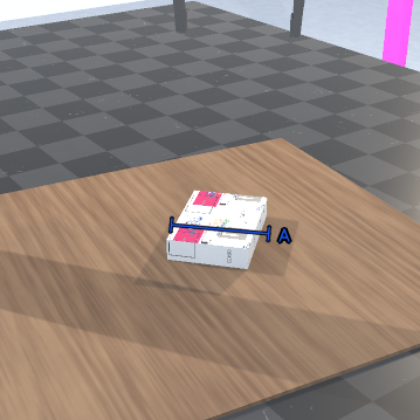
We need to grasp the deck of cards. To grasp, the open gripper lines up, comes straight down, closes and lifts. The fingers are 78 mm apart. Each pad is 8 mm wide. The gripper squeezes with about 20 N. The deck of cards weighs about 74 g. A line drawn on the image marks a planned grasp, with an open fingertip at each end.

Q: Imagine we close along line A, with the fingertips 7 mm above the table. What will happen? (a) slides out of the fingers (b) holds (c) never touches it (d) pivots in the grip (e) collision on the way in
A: b
